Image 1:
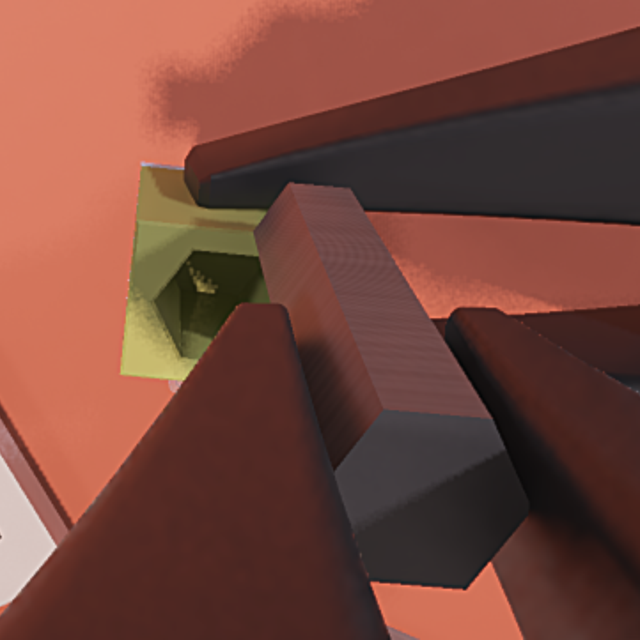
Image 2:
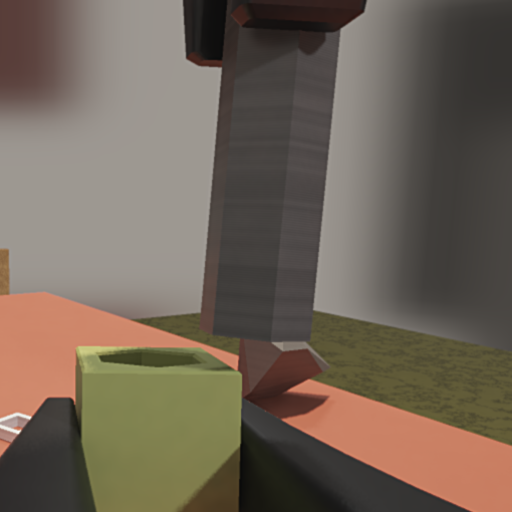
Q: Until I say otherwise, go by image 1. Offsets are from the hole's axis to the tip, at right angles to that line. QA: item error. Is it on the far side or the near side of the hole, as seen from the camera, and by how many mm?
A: Near side, 9.3 mm
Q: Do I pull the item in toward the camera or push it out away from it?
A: Push it out away from the camera, 9.3 mm.
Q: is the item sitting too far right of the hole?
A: yes
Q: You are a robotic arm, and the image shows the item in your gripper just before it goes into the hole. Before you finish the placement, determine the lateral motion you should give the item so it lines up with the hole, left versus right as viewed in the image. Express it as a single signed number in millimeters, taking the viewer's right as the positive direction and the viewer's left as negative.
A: -13.5 mm
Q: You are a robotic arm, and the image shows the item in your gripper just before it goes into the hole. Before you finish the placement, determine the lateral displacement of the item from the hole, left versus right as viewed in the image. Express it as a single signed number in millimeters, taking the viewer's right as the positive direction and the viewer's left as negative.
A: +13.5 mm
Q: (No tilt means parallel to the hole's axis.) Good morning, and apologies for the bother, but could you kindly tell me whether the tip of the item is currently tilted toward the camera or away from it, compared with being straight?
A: Away
